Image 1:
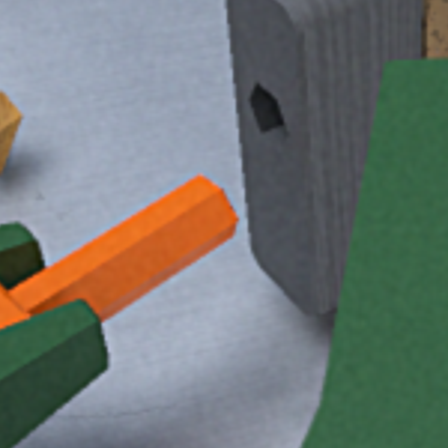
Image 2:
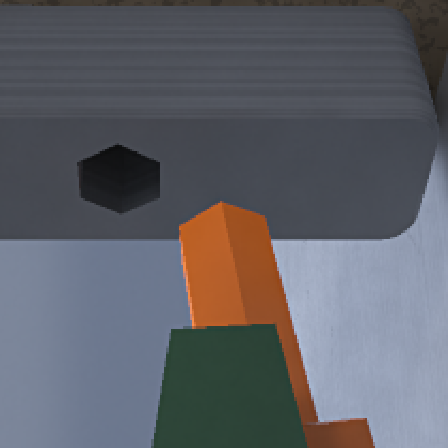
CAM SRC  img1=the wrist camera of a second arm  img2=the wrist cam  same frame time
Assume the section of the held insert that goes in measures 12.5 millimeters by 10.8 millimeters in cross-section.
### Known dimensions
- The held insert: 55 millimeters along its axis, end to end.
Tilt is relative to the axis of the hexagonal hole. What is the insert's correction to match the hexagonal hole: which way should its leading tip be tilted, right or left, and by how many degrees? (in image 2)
Right, 5.0 degrees
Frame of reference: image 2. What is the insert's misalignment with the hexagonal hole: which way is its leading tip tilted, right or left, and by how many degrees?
Left, 5.0 degrees
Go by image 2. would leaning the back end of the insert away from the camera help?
yes
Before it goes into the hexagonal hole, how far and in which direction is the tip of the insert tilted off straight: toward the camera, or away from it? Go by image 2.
6.6° away from the camera
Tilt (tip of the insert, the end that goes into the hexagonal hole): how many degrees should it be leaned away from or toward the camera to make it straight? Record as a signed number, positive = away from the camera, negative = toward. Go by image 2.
-6.6°
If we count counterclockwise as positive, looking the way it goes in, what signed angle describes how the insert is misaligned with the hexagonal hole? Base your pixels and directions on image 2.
4.2°
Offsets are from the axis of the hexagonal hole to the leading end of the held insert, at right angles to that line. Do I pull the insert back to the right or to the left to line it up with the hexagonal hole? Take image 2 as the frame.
left
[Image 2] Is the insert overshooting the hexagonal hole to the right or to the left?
right
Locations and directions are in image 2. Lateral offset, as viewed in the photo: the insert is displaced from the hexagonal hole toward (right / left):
Right
